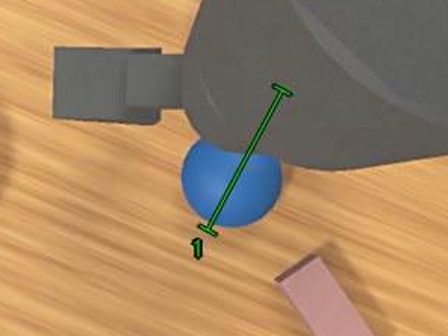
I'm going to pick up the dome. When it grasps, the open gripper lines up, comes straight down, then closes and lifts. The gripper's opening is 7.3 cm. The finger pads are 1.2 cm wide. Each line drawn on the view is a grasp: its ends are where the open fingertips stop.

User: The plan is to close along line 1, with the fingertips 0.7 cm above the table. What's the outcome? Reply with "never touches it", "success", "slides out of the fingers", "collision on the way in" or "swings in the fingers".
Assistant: success
